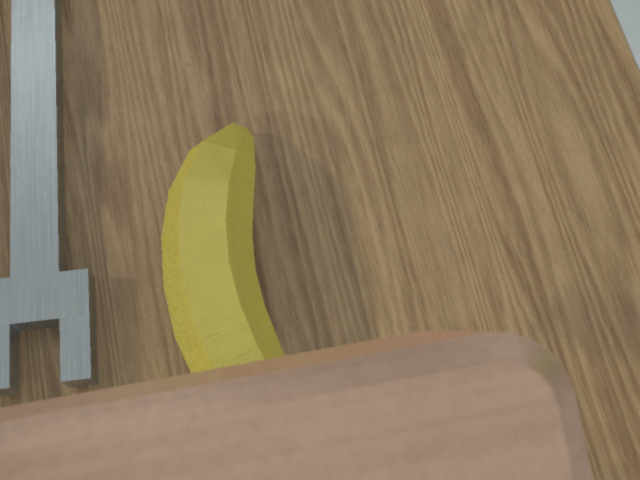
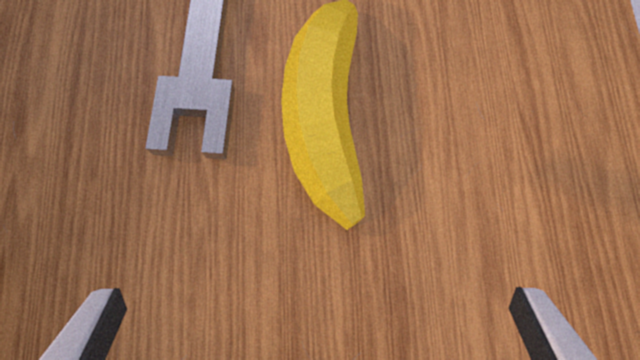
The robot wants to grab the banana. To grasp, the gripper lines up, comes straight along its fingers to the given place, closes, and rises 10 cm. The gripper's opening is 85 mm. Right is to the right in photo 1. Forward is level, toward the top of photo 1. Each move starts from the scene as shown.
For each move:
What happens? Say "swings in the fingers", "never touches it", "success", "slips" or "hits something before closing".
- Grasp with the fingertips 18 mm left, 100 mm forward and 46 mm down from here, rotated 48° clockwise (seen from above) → never touches it
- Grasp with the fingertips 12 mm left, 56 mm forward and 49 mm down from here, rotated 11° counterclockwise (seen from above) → never touches it
